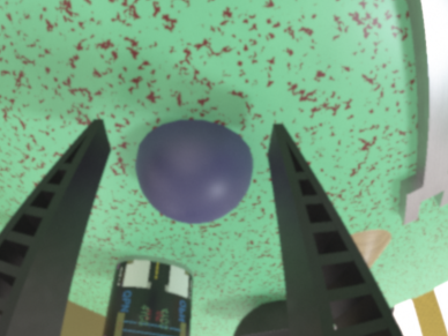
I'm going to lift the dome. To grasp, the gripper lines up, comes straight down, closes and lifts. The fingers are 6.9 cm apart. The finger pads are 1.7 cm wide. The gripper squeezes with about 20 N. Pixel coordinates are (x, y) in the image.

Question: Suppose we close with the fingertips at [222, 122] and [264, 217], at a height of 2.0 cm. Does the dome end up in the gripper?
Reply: No
